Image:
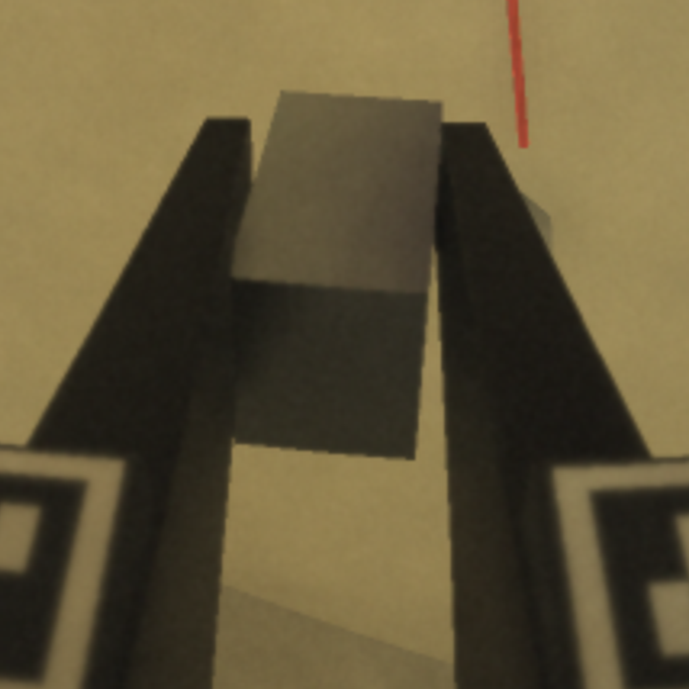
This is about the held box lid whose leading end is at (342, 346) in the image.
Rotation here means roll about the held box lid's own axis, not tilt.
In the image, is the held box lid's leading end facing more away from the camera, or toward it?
away
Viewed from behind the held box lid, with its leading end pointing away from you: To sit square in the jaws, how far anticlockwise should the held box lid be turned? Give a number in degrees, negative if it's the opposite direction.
6
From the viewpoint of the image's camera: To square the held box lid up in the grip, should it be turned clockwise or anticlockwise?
anticlockwise
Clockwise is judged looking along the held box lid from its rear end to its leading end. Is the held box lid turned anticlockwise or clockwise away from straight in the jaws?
clockwise
